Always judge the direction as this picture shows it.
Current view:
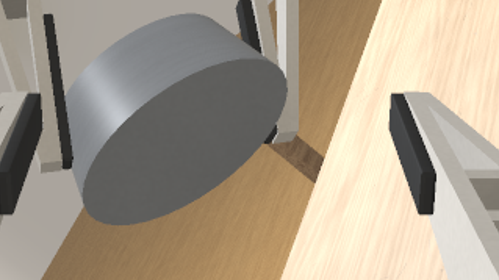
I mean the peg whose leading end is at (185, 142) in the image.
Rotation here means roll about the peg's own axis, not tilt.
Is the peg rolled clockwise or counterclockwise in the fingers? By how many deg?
counterclockwise, 30°
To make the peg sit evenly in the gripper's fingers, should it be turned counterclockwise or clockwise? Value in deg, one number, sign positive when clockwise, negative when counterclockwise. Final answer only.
30
